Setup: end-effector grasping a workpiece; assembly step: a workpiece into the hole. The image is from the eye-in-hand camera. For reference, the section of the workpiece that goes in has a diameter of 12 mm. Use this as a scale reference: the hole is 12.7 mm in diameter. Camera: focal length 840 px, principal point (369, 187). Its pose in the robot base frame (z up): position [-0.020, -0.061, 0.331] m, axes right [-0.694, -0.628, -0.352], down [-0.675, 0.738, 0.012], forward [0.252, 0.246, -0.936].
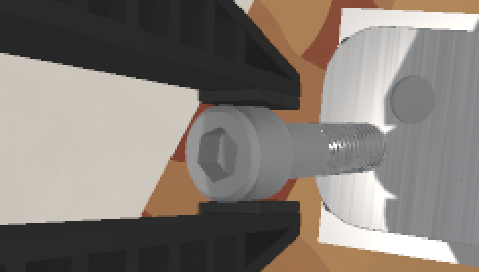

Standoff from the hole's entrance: 21.3 mm
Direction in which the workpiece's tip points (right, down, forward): [0.52, -0.07, 0.85]

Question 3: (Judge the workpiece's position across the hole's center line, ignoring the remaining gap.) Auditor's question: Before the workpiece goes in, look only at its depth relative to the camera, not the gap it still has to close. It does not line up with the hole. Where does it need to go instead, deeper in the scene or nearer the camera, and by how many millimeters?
Nearer the camera, 2.1 mm
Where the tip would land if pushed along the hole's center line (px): (395, 149)

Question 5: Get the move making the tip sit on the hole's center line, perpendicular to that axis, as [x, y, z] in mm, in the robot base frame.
[5.3, -12.8, 0.0]
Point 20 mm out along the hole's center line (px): (387, 92)
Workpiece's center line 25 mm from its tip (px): (307, 149)

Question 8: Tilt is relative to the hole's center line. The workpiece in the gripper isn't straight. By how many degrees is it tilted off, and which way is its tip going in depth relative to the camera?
10°, tip toward the camera

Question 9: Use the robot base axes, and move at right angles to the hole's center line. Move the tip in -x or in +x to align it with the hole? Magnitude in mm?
5.3 mm +x

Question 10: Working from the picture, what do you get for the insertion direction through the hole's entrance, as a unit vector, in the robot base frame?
[0.00, 0.00, -1.00]
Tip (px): (367, 146)
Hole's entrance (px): (412, 99)
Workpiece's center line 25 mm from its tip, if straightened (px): (325, 143)
